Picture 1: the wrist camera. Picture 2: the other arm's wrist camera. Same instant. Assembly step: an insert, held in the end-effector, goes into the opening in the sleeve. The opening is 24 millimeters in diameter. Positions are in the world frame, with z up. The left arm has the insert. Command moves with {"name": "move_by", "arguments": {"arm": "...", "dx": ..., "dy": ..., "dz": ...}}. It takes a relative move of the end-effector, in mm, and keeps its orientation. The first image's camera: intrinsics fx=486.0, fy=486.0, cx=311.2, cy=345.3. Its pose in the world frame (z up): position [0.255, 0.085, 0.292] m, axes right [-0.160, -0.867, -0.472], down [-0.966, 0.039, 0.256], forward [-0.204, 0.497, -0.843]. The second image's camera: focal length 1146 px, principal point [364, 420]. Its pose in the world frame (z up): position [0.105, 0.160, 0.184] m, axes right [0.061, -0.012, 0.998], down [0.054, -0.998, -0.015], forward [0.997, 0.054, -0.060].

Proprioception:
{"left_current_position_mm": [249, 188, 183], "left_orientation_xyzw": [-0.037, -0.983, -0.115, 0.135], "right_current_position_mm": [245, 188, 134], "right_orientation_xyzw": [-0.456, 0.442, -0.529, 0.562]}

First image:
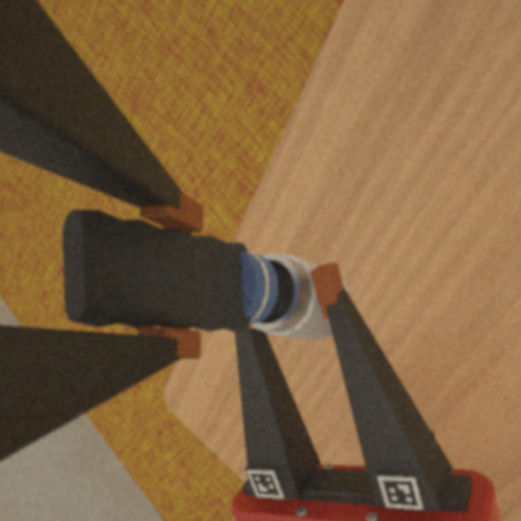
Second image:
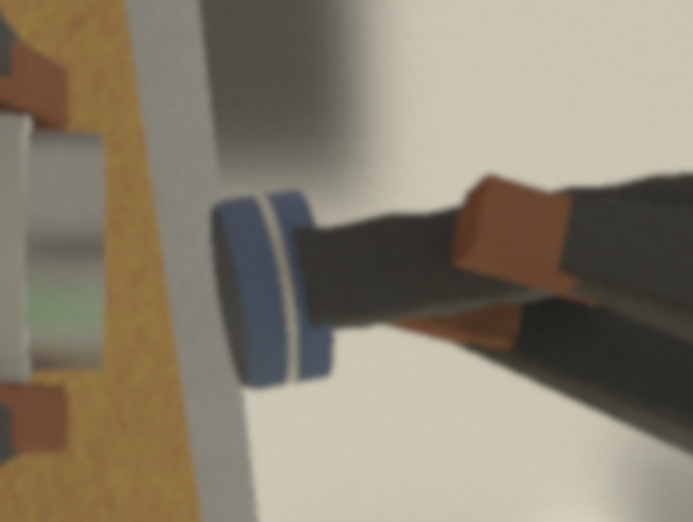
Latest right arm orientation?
[-0.456, 0.442, -0.529, 0.562]
